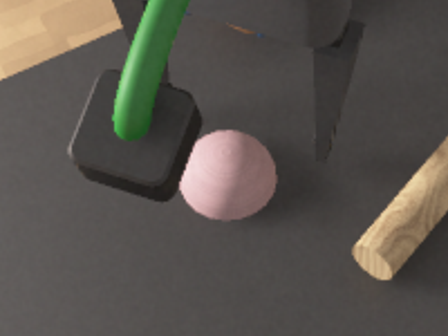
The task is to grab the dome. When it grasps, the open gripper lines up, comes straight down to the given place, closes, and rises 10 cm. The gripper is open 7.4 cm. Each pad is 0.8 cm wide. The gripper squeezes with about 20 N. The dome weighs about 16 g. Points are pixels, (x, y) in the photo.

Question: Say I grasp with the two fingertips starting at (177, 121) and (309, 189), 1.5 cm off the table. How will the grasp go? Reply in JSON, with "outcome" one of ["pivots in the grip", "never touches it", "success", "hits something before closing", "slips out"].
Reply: {"outcome": "slips out"}
